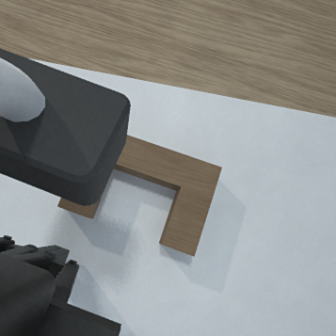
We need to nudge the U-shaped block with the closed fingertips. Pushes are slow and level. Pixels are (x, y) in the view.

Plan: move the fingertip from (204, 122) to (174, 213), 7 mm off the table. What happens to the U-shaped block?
It slides, and turns clockwise by about 40° (seen from above).
